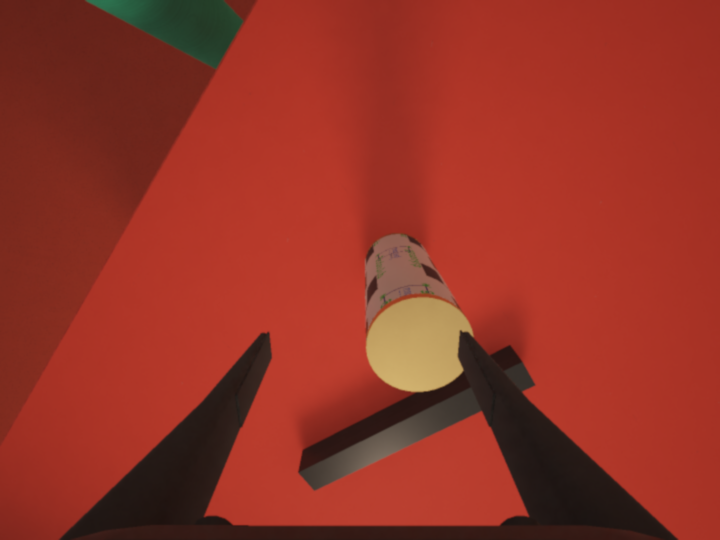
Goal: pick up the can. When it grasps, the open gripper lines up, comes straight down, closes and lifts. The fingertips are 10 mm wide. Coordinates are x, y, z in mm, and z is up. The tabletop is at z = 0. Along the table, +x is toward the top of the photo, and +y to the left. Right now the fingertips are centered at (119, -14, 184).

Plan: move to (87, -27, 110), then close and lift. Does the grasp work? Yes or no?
No

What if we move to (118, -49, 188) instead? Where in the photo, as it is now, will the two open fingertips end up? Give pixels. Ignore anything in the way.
(375, 354) and (569, 353)

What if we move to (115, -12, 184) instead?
(266, 356) and (451, 355)
